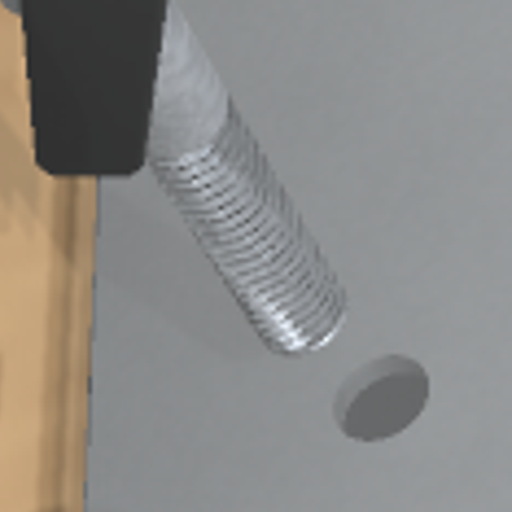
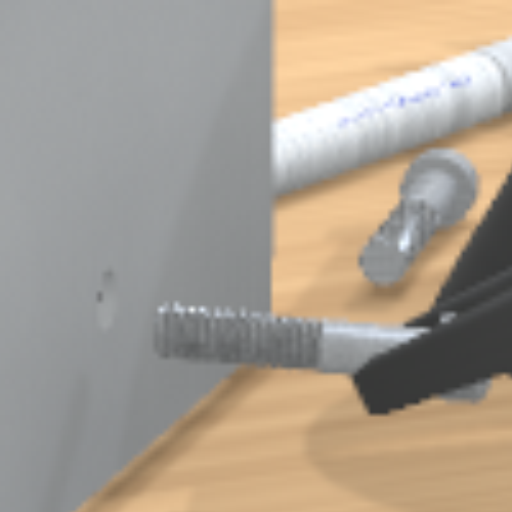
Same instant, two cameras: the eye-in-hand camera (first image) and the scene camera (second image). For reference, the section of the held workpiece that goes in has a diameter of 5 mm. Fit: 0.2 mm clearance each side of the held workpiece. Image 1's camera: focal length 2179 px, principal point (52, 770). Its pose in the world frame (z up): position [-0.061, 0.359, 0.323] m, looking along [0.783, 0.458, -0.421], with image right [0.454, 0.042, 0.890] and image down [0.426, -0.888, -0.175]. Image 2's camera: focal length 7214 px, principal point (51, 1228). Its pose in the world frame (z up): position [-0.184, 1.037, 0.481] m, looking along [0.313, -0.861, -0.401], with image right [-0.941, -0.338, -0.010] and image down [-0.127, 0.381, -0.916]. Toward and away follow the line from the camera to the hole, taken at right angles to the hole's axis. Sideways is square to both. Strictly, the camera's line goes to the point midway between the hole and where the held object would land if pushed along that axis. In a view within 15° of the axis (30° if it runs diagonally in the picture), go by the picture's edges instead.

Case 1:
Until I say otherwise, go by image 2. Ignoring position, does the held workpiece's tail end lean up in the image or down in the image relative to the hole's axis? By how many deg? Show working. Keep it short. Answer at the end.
Tip at (161, 330)
20 mm back along its center line: (370, 350)
If it were straight, that would be at (370, 350)
The difference has a component of 0.0 px down in the image
At about 11.1 px/mm, that's 0.0 / 11.1 = 0.0 mm
Its tail end leans asin(0.0 / 20) = 0° that way
=> 0°

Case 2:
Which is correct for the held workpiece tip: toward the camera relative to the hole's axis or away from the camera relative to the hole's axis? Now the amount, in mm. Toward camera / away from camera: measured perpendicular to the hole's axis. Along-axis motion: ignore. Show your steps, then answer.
Image 2: tip at (161, 330), hole at (106, 299)
Image 1: tip at (305, 319), hole at (380, 397)
Let g be the gap along the axis, d the offset away from image 2's camera, and s the offset downward in image 2
s ≈ 2.4 mm
In image 2 it looks 5.3 mm out along the axis: 0.95 g + 0.32 d = 5.3
In image 1 it looks 5.5 mm out along the axis: 0.65 g - 0.58 d + 0.49 s = 5.5
Solving: g = 5.9 mm, d = -0.9 mm
=> toward, 0.9 mm
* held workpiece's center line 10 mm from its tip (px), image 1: (230, 198)
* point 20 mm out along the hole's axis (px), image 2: (314, 318)
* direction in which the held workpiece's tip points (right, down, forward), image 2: [-0.94, -0.13, 0.31]
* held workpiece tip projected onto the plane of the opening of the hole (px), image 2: (101, 325)
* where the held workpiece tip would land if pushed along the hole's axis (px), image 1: (344, 383)

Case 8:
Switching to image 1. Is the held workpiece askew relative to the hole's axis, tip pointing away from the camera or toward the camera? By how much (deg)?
0°
